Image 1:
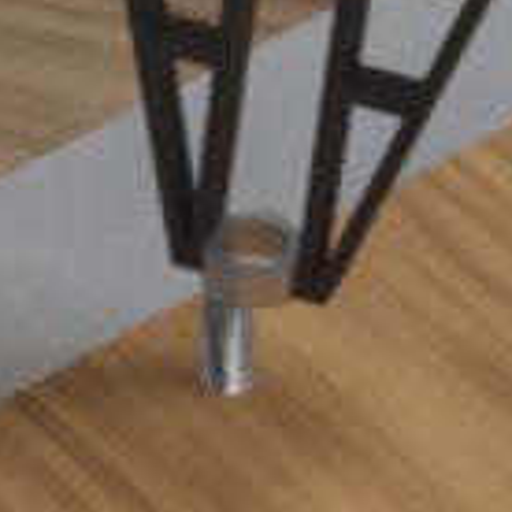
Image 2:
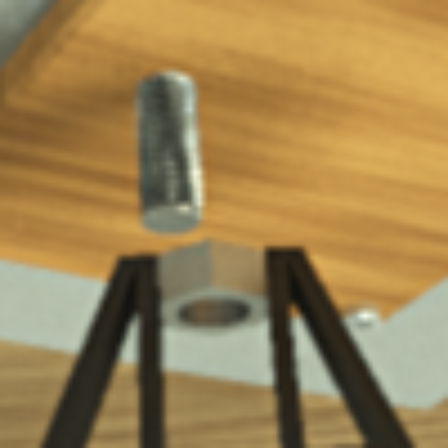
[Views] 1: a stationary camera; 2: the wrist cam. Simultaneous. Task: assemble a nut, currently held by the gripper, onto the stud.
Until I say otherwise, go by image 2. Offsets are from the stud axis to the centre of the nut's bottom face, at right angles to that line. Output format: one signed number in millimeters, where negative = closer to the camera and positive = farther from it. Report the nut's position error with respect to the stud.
2
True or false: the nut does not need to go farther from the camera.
True
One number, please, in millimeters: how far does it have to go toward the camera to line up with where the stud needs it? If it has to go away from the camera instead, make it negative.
+2 mm
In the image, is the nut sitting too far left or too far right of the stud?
Right
